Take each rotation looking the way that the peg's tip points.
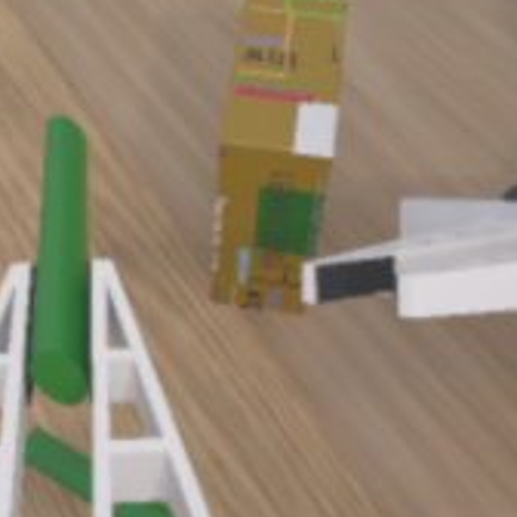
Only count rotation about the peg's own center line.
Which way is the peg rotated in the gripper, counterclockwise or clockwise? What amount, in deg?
counterclockwise, 27.0°

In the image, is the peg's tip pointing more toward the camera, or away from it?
away

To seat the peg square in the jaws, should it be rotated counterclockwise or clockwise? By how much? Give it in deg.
clockwise, 27.0°
